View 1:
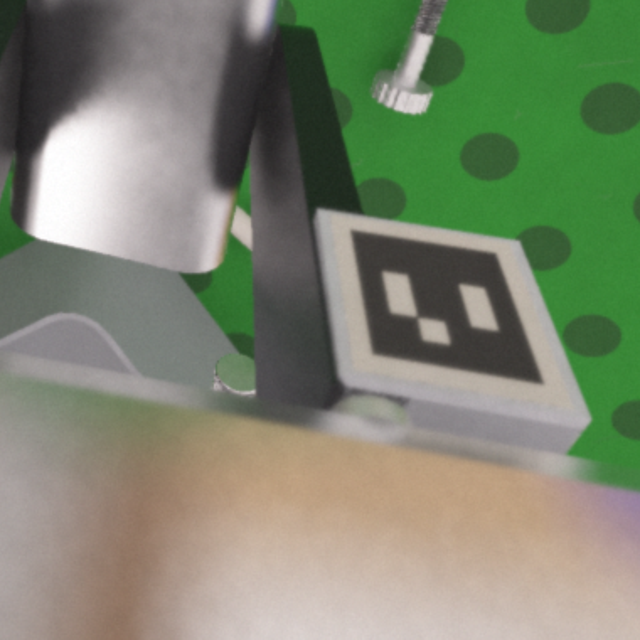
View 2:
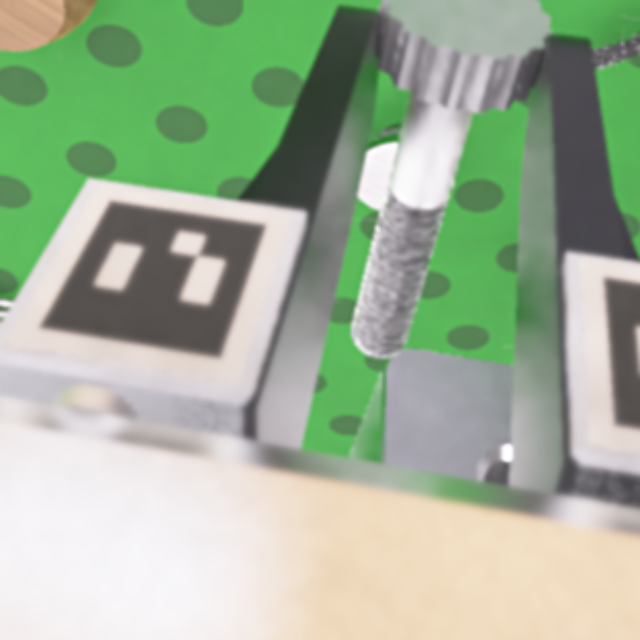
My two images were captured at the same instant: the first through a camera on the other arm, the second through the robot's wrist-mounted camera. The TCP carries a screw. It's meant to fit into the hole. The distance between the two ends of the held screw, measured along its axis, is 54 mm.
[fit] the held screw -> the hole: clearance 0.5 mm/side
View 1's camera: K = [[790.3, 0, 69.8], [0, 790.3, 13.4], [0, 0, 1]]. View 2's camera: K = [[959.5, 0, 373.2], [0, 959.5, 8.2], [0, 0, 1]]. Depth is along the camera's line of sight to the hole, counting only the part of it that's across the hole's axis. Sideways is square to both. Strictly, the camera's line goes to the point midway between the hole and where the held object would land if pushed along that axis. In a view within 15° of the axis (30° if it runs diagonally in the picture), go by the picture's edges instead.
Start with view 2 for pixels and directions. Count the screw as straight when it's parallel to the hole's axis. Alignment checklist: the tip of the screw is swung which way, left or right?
right
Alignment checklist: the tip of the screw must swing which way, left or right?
left
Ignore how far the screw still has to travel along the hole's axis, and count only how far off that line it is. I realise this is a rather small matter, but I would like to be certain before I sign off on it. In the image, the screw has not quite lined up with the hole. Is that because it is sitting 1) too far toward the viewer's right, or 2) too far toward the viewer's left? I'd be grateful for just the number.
2
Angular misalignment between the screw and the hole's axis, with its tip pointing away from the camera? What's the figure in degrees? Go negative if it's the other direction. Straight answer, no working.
-1
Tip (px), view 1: (239, 372)
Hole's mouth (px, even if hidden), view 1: (83, 203)
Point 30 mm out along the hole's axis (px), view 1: (64, 352)
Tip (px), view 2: (378, 335)
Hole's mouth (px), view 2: (514, 482)
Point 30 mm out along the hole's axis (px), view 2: (580, 366)
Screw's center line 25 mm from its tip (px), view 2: (414, 203)
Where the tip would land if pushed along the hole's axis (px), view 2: (339, 442)
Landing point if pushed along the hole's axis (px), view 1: (273, 238)
